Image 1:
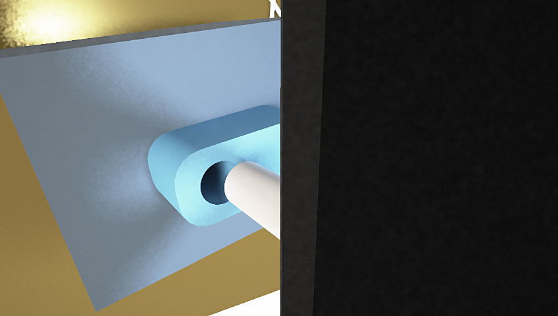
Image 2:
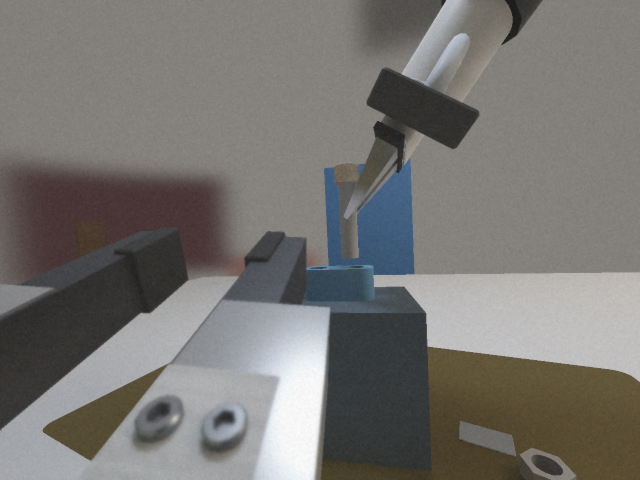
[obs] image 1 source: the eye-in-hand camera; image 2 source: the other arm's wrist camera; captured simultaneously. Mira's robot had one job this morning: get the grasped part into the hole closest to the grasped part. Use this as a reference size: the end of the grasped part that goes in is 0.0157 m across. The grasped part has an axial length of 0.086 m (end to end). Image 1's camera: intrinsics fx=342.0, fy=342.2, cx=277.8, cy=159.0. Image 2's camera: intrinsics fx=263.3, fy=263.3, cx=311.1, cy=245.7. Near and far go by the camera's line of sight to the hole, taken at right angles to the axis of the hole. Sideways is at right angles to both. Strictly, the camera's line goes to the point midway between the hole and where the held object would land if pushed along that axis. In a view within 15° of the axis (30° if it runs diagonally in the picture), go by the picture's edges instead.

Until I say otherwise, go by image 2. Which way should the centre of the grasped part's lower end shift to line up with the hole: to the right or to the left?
right

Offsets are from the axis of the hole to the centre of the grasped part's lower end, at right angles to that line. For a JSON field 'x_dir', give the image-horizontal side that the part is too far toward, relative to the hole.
left

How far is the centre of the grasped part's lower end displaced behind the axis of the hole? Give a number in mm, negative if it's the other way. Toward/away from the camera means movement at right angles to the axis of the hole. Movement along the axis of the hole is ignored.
-1.3

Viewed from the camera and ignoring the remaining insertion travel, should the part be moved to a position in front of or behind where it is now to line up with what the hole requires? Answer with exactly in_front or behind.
behind
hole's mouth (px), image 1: [221, 183]
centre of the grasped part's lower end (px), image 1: [245, 183]
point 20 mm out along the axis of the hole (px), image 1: [252, 204]
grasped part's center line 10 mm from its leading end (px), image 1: [261, 193]
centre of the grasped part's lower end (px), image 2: [350, 257]
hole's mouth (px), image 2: [355, 267]
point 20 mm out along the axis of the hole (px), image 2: [354, 245]
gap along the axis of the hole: 9.1 mm
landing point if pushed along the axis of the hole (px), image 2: [350, 267]
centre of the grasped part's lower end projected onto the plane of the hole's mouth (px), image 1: [232, 175]
